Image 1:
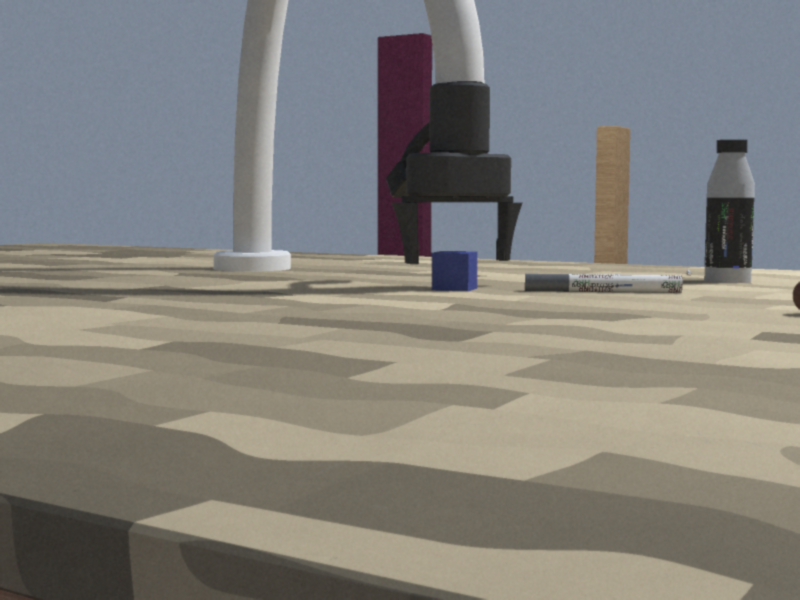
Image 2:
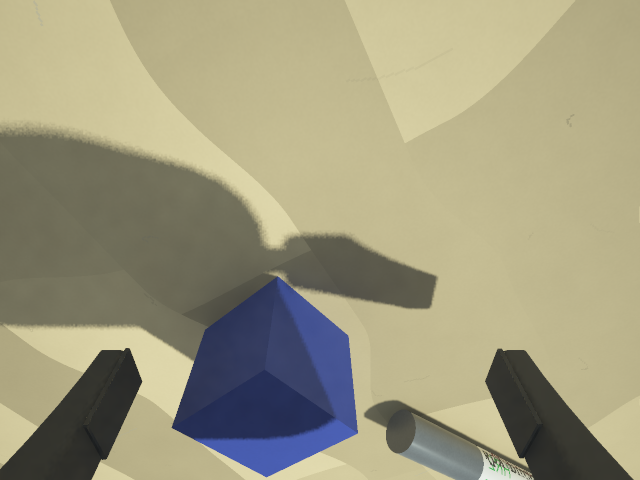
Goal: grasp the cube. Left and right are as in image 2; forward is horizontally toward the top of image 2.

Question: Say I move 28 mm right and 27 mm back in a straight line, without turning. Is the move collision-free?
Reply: No
